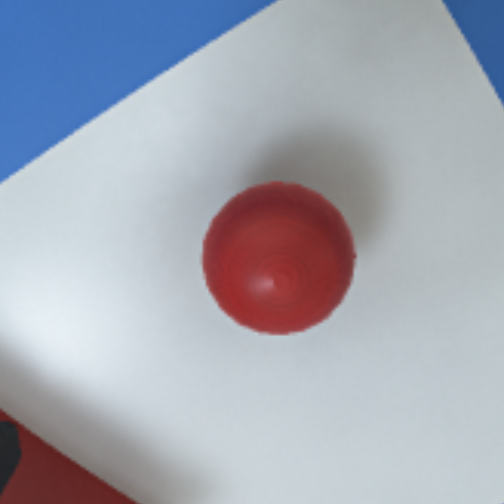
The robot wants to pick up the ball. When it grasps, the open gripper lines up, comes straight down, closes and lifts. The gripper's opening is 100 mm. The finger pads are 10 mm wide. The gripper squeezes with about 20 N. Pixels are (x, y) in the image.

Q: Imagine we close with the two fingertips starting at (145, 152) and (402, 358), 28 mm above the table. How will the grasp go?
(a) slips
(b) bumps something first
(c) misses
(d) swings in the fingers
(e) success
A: e
